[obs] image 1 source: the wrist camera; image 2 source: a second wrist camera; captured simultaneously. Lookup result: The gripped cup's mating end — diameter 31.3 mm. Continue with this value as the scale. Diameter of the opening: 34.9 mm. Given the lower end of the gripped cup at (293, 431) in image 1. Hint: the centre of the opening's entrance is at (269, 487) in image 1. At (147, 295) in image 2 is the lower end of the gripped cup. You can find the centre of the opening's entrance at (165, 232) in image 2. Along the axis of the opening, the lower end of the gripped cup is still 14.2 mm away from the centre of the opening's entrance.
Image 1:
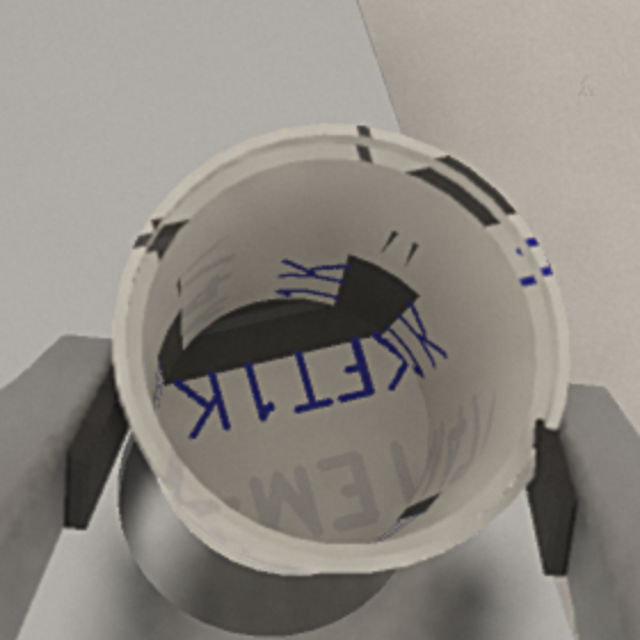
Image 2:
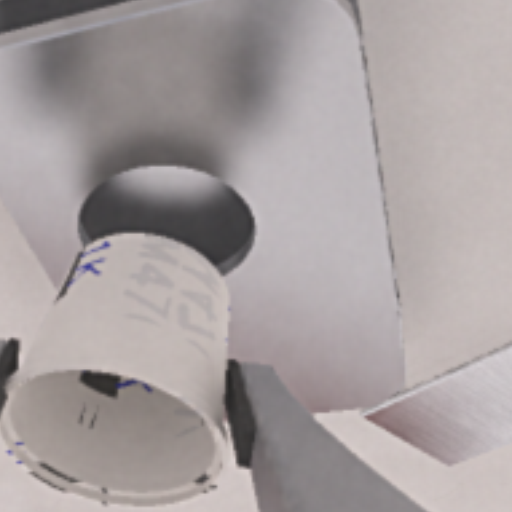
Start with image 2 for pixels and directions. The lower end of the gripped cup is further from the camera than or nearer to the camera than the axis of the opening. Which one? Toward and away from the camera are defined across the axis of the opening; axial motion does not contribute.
Further
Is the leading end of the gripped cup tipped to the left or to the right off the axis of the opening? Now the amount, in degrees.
7° right
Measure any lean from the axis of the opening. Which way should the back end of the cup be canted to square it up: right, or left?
It should be canted right.
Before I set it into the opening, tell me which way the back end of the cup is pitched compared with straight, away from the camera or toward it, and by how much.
Toward the camera by 5°
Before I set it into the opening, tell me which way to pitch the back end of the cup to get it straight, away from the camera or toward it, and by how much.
Away from the camera by 5°
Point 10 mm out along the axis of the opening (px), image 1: (268, 461)
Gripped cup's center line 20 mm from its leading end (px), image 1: (321, 384)
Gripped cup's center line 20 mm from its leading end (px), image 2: (126, 376)
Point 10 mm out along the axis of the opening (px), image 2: (162, 271)
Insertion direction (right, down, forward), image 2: [0.09, -0.85, 0.52]
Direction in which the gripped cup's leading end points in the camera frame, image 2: [0.21, -0.79, 0.58]
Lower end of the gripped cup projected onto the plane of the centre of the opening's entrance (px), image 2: (152, 239)
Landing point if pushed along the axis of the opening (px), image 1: (292, 470)
